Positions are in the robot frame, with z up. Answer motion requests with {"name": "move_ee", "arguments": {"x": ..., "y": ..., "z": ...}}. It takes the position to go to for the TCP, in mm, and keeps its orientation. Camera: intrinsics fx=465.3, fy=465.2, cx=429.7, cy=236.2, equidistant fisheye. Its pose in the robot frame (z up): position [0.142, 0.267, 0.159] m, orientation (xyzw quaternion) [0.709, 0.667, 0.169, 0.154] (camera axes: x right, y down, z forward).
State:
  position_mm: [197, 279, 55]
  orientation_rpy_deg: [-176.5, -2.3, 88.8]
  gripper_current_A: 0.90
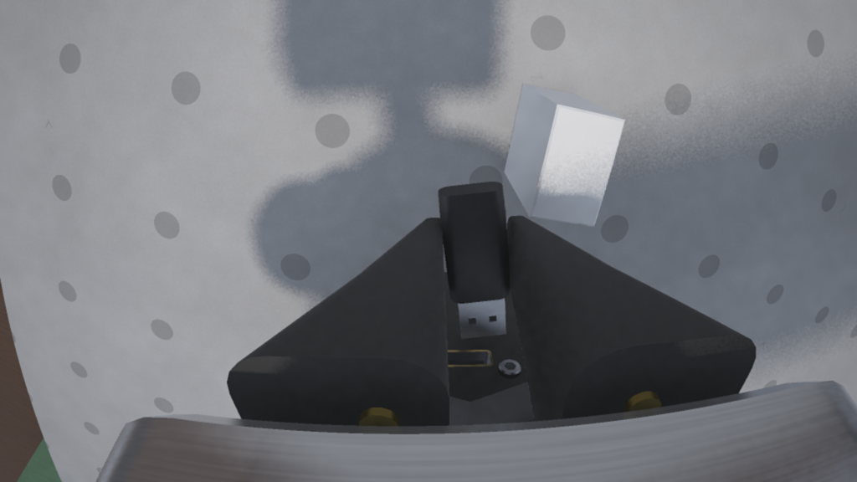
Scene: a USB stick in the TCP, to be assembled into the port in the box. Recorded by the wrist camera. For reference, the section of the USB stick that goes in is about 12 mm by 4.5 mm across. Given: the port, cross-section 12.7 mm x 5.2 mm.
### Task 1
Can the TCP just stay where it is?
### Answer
{"name": "move_ee", "arguments": {"x": 197, "y": 279, "z": 55}}
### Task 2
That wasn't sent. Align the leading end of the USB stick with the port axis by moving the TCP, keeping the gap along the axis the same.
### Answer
{"name": "move_ee", "arguments": {"x": 197, "y": 274, "z": 60}}
